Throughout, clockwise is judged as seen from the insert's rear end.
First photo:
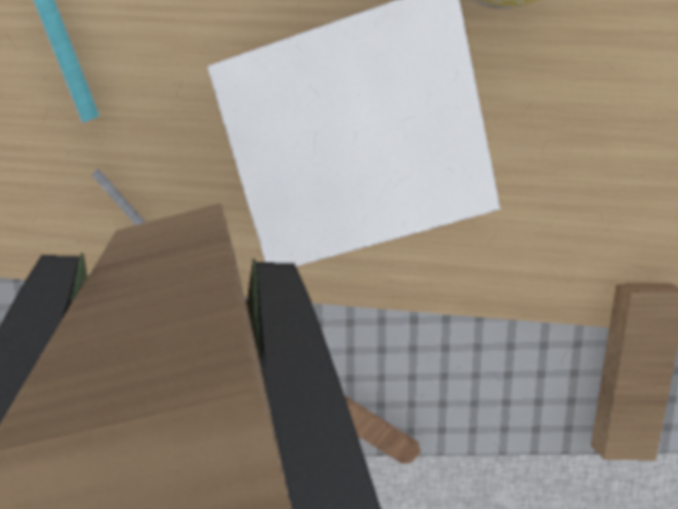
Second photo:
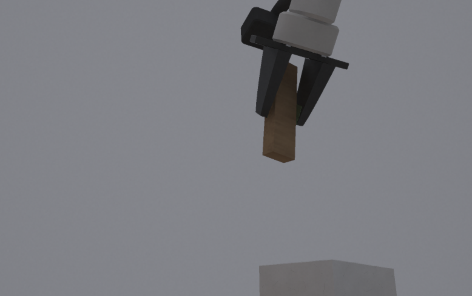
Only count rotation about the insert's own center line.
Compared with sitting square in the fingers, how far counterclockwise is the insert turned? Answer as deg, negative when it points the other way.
17
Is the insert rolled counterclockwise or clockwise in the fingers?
Counterclockwise
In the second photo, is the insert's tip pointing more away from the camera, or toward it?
Toward
